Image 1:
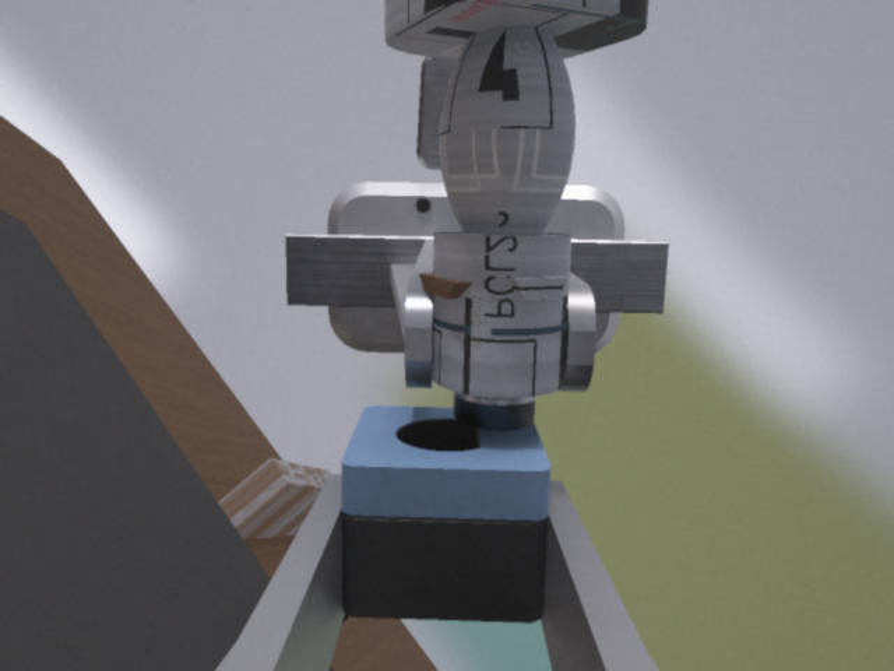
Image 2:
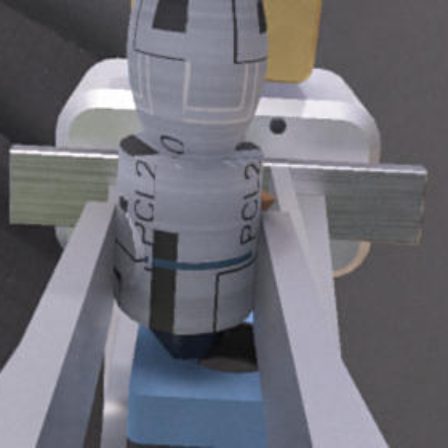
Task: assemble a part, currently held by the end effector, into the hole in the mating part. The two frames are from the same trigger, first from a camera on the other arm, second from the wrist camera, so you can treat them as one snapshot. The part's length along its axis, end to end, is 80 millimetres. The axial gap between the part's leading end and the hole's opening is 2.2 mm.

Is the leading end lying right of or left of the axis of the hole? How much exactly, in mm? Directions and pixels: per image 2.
left, 7.9 mm
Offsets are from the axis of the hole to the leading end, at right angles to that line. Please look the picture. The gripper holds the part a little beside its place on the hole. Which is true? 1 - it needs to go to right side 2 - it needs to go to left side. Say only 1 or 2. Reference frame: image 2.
1
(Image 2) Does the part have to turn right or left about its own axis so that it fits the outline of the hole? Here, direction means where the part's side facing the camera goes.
left
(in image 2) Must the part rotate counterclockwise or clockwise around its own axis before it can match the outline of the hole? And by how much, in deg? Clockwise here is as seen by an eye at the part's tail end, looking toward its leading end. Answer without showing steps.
clockwise, 25.6°
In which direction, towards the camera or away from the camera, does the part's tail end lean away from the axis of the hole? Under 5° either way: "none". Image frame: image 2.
none
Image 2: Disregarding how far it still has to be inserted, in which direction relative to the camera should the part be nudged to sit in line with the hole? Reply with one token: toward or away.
away
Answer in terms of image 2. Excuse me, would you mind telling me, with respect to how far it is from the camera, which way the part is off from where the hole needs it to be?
Too near the camera
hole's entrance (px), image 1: [446, 434]
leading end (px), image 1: [495, 417]
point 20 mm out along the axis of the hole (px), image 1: [449, 312]
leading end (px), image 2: [181, 336]
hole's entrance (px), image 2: [231, 344]
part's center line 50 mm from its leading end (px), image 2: [197, 14]
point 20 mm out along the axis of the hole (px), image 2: [239, 223]
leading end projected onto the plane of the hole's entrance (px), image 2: [180, 350]
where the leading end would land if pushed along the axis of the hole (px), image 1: [494, 430]
